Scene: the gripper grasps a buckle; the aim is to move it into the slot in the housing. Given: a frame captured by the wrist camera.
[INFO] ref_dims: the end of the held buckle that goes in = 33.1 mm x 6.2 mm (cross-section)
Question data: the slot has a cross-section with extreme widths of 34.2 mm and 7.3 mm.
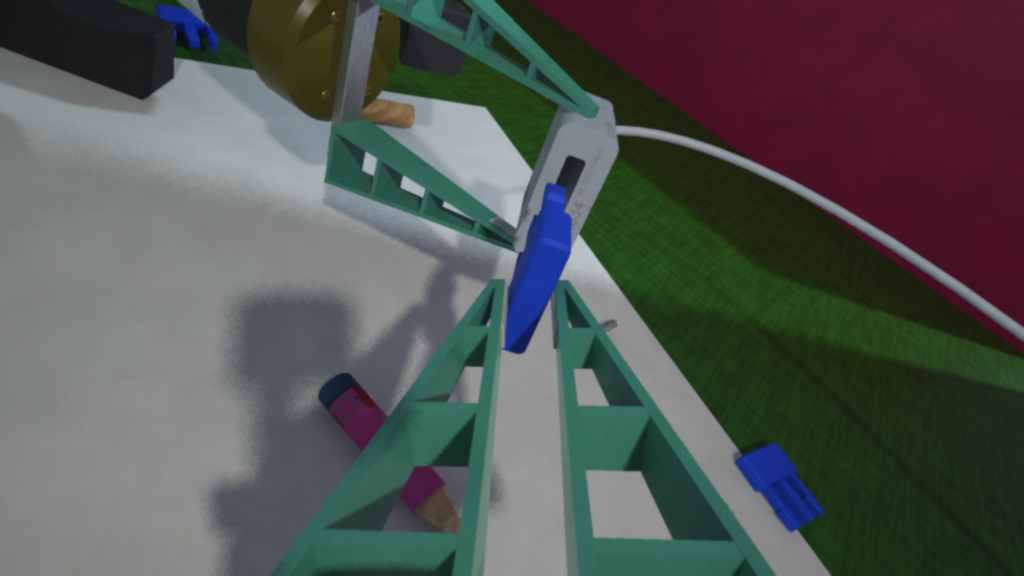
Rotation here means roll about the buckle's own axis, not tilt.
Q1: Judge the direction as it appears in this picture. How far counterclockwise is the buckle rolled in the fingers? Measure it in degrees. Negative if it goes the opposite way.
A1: -19

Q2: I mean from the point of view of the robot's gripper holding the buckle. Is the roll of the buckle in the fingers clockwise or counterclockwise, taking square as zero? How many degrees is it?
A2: Clockwise, 19°

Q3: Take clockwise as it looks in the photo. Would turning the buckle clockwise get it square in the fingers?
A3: No
